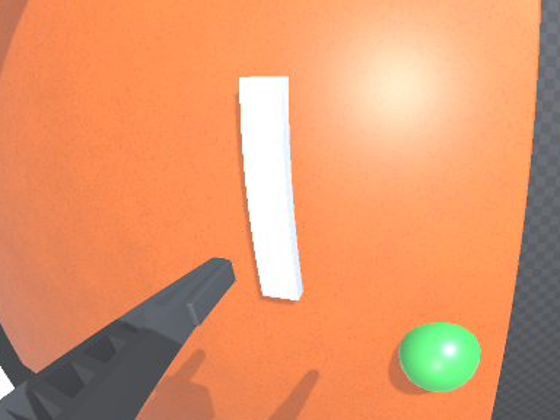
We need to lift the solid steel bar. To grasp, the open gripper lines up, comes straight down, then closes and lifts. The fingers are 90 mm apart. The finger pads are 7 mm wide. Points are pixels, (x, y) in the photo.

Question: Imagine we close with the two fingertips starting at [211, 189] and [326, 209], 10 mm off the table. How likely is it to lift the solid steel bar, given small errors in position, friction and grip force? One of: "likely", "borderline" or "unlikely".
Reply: borderline
